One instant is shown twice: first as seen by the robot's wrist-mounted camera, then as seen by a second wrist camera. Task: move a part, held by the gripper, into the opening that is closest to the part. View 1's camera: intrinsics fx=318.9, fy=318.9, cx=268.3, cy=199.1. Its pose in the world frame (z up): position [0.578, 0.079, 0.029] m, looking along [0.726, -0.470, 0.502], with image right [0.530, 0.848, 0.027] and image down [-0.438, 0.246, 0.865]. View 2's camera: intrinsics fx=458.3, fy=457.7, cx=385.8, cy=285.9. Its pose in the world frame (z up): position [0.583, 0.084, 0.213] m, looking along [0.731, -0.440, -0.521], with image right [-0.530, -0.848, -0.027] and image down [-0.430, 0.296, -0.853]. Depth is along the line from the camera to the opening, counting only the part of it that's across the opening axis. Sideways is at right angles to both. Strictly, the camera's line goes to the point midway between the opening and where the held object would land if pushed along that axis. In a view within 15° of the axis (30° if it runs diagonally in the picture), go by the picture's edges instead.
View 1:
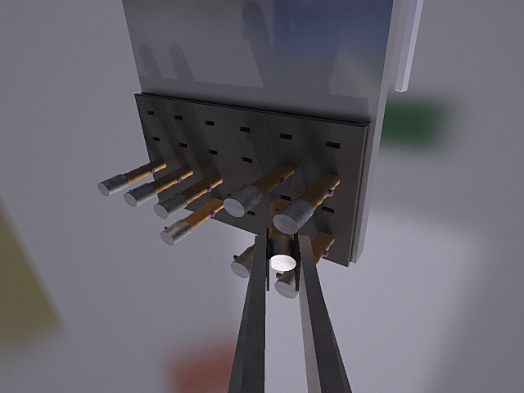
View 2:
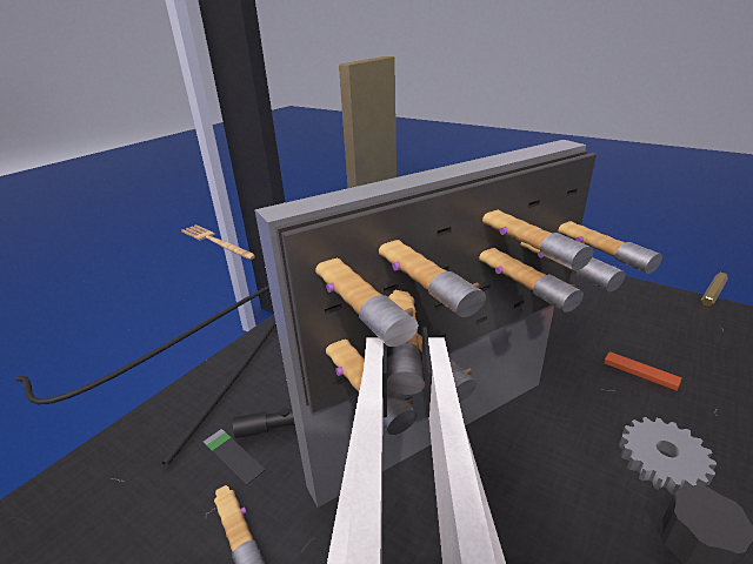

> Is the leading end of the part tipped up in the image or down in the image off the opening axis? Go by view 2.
Up

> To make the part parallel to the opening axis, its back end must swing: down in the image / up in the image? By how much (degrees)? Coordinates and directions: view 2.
23.2° up

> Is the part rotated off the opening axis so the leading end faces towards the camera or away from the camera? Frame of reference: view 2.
Away

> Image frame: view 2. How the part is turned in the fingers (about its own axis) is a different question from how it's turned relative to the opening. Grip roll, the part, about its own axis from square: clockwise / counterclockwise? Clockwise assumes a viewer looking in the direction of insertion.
Clockwise

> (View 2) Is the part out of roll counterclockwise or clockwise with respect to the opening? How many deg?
14.5° clockwise

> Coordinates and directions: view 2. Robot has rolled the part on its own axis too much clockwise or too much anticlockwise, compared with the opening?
clockwise

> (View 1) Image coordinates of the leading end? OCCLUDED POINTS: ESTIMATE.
(279, 200)

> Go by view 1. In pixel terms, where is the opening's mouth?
(285, 197)

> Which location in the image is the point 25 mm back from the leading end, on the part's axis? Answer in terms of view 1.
(280, 226)

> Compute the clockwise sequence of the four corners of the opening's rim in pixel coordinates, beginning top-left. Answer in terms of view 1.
(280, 194), (291, 197), (291, 201), (280, 198)

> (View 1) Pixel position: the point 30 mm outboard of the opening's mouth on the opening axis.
(255, 224)

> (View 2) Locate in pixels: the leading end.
(401, 292)

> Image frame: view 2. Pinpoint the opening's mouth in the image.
(391, 288)

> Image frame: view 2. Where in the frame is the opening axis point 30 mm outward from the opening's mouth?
(438, 326)

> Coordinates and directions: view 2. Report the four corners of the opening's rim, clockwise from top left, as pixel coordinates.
(383, 288), (398, 283), (398, 289), (383, 294)

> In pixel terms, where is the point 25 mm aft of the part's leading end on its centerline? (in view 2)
(403, 330)

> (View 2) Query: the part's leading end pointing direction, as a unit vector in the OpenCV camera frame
[0.00, -0.51, 0.86]

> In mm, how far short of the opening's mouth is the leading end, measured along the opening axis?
4.3 mm

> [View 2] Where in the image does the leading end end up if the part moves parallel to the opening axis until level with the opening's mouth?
(394, 287)

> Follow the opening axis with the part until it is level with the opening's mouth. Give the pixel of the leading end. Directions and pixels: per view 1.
(283, 197)

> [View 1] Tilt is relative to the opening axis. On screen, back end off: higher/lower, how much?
Lower, 24.1°

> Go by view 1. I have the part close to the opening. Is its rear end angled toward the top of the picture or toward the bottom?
Bottom

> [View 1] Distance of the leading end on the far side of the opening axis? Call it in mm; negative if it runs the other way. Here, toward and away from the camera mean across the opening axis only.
1.0
